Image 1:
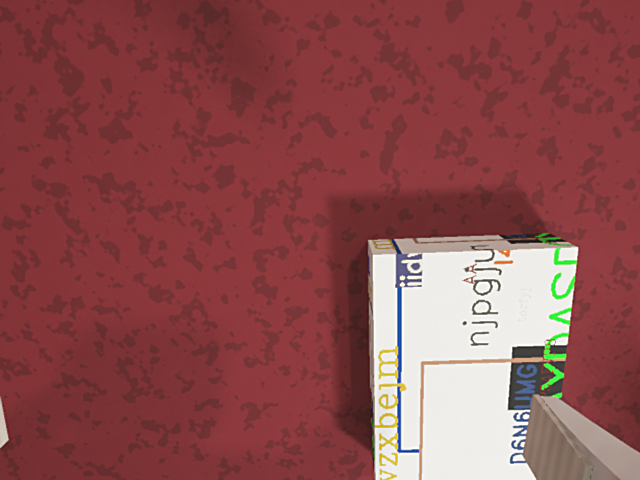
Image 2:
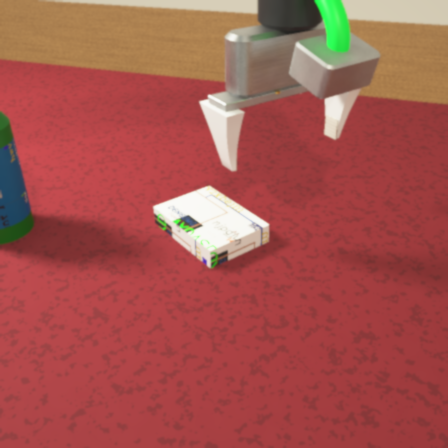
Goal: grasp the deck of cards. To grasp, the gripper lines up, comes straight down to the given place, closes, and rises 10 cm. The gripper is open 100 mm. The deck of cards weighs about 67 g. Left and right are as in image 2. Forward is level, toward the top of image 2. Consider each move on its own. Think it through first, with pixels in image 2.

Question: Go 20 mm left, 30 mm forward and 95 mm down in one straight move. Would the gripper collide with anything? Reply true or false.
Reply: Path of the gripper's tip: [283, 151] to [254, 230]
Height above the table: 69 mm to -26 mm
After 57 mm, a finger hits the deck of cards at [222, 218].
Answer: true

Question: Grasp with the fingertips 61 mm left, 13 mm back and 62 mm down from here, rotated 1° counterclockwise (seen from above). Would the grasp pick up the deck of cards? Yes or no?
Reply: Open fingertips: [158, 244] and [257, 207]
Their height above the table: 7 mm
Way in: clear.
The fingers overlap it by 9 mm from their tips.
Width at the pads: 59 mm
Once gripped, the pads press on it head-on.
Weight: about 67 g
Center of mass: [209, 223], 0 mm horizontally from the middle of where it's gripped
The pads can hold that.
Answer: Yes

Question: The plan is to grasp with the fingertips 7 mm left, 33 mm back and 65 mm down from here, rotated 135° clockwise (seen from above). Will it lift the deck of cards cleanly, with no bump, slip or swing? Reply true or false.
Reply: Open fingertips: [265, 277] and [282, 209]
Their height above the table: 4 mm
Way in: clear.
The fingers overlap it by 12 mm from their tips.
They only catch its edge, so the first finger pushes it aside.
Answer: false

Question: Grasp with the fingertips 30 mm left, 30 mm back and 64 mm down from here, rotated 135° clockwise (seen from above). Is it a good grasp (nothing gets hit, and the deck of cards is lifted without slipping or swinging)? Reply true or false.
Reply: Open fingertips: [235, 275] and [256, 207]
Their height above the table: 5 mm
Way in: clear.
The fingers overlap it by 12 mm from their tips.
They meet a corner or a slope.
That's too steep for friction to hold.
Answer: false

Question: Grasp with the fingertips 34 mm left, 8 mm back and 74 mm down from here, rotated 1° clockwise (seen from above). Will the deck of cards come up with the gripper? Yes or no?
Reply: Open fingertips: [190, 251] and [286, 216]
Their height above the table: -5 mm
Way in: a finger hits the deck of cards at [192, 234].
Answer: No

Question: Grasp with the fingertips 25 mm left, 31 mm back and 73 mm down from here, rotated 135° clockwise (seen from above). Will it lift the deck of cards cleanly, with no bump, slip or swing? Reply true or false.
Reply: Open fingertips: [241, 285] and [262, 216]
Their height above the table: -4 mm
Way in: a finger hits the table at [255, 211].
Answer: false

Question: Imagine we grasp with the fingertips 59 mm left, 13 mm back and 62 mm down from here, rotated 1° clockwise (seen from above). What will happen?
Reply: Open fingertips: [159, 244] and [260, 208]
Their height above the table: 7 mm
Way in: clear.
The fingers overlap it by 10 mm from their tips.
Width at the pads: 60 mm
Once gripped, the pads press on it about 5° from head-on.
Weight: about 67 g
Center of mass: [209, 223], 1 mm horizontally from the middle of where it's gripped
The pads can hold that.
Answer: It's held firmly, and lifts cleanly.
